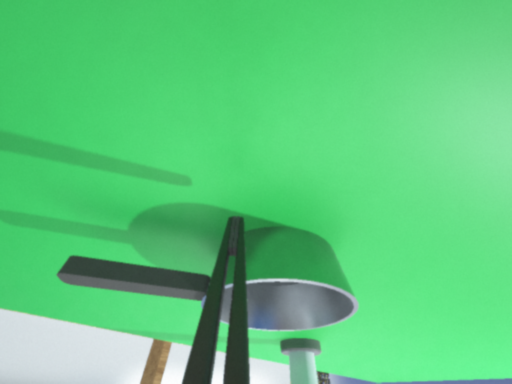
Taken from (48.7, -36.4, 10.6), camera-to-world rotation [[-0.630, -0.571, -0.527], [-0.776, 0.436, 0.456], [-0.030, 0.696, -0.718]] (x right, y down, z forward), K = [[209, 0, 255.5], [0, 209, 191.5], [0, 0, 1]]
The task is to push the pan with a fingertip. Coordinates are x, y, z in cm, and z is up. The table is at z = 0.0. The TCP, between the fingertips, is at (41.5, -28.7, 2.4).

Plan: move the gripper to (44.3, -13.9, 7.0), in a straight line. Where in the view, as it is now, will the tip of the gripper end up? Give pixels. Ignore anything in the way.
(55, 328)

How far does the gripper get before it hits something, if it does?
All the way
